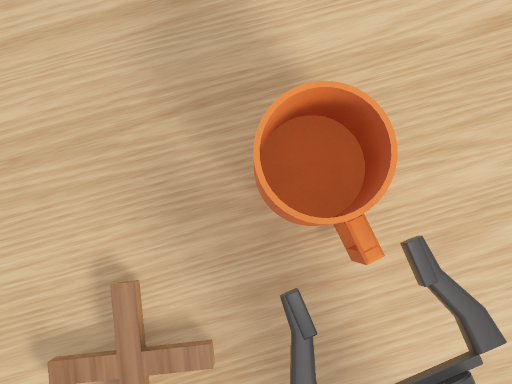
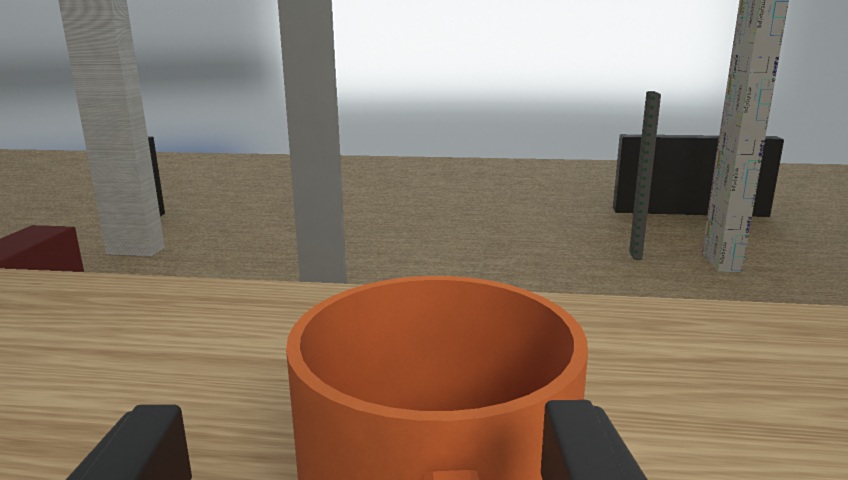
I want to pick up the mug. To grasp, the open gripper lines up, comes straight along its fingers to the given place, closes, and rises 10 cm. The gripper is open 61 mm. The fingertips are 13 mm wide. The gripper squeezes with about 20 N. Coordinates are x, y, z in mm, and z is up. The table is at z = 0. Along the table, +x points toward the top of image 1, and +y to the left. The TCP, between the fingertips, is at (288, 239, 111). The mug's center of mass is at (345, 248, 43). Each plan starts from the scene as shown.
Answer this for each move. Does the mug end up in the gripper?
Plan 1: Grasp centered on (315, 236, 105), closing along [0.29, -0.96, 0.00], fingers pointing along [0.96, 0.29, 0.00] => No.
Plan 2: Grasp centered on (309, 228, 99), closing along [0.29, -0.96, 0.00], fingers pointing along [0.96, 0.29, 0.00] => No.
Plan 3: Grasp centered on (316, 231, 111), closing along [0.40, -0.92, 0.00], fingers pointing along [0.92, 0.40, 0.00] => No.
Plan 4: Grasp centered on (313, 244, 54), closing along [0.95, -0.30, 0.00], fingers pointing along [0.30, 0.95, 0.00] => No.
